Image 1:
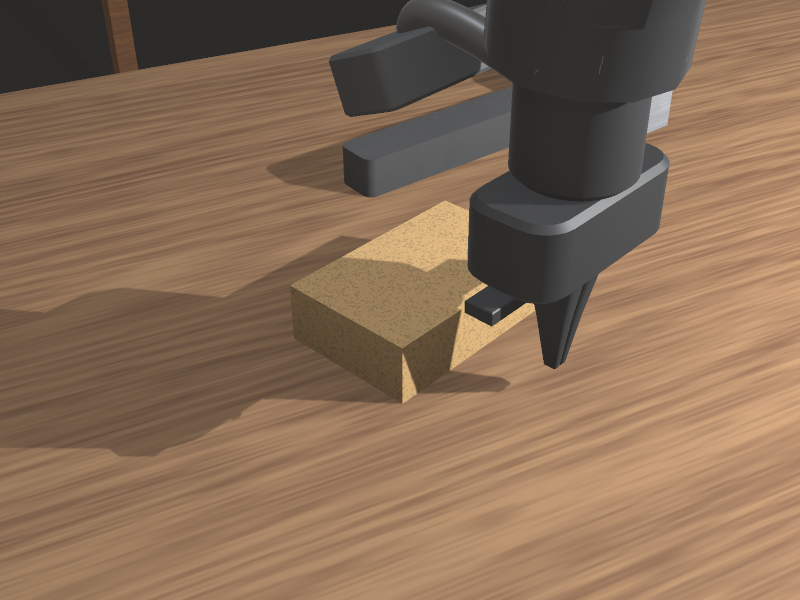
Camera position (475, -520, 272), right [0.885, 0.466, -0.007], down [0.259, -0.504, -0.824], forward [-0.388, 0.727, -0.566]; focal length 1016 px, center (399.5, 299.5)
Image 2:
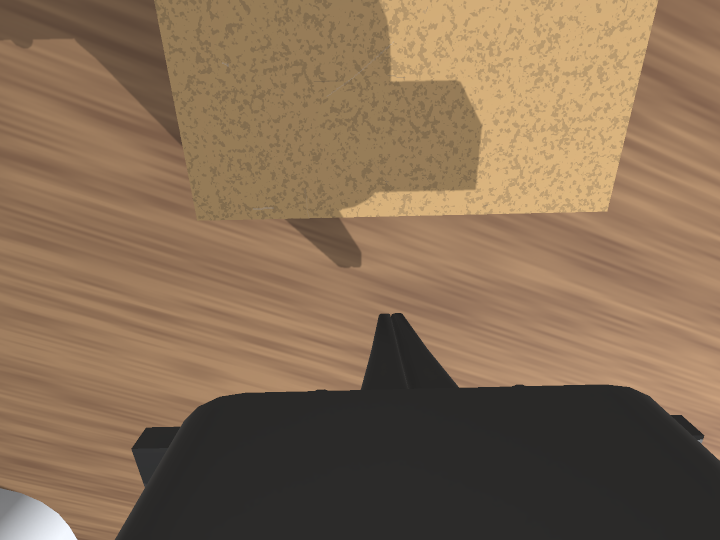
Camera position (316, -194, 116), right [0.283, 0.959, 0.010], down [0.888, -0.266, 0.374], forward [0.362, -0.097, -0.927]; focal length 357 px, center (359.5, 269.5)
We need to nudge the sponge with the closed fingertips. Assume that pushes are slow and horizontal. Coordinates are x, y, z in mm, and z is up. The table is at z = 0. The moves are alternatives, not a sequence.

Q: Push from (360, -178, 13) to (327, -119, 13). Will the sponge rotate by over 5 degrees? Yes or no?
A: Yes

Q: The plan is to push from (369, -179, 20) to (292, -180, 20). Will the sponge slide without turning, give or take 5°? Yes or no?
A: Yes

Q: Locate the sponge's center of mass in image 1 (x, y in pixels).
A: (425, 293)

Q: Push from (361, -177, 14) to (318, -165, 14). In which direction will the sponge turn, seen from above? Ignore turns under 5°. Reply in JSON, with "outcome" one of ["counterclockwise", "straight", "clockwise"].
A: {"outcome": "counterclockwise"}

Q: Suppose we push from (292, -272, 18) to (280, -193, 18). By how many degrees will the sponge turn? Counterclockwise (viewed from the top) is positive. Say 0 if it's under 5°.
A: -19

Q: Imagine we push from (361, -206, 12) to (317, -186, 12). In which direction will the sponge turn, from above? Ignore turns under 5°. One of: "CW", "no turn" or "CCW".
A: no turn

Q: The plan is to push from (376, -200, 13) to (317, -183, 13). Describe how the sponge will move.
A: It slides along with almost no turn.

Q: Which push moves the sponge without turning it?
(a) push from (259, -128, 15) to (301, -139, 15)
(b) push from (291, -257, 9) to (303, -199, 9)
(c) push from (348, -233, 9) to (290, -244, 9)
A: (b)

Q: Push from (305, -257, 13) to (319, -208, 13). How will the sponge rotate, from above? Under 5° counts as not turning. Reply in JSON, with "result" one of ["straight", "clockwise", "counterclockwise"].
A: {"result": "counterclockwise"}
